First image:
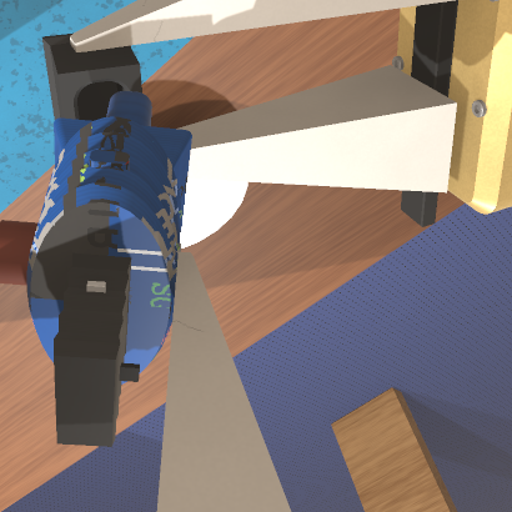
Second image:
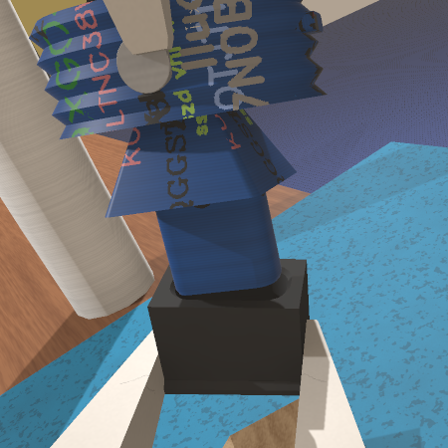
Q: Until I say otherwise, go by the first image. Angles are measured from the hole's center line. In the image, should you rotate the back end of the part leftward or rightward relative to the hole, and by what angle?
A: Rightward, 18°
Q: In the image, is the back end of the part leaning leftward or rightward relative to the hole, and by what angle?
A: Leftward, 18°
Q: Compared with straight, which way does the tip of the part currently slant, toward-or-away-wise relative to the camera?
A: Toward the camera
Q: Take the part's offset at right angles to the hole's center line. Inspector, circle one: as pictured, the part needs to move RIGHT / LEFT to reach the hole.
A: Left
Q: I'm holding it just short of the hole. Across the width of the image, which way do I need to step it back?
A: To the left.
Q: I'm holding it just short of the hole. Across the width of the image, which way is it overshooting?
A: To the right.
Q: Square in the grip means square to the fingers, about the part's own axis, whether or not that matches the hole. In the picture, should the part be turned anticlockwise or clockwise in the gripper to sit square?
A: anticlockwise
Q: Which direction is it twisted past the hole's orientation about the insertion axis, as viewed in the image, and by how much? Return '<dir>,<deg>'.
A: clockwise,7
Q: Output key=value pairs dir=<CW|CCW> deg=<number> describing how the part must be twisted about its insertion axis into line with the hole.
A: dir=CCW deg=7
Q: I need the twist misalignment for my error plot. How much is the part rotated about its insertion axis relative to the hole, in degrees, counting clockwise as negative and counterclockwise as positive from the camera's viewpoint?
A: -7°
